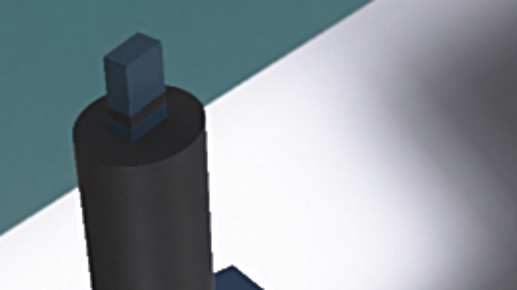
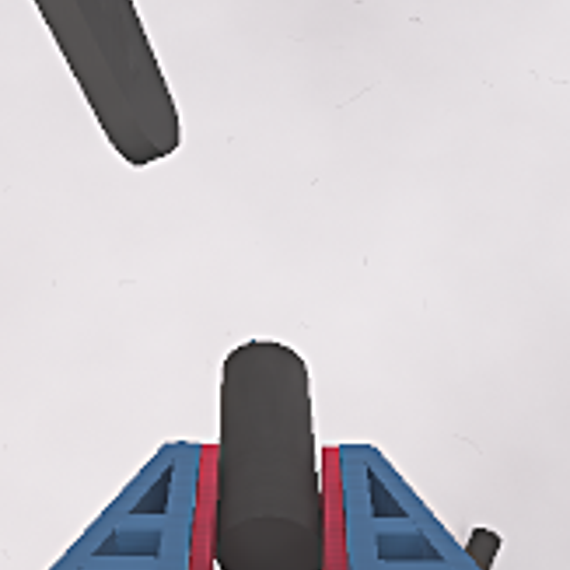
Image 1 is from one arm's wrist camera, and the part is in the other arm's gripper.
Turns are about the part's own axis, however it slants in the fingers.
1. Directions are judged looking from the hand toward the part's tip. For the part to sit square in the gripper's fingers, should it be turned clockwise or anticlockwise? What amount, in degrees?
anticlockwise, 13°
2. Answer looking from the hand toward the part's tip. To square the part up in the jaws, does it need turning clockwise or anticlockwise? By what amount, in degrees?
anticlockwise, 13°
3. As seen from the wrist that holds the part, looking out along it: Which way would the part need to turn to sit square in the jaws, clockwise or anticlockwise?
anticlockwise
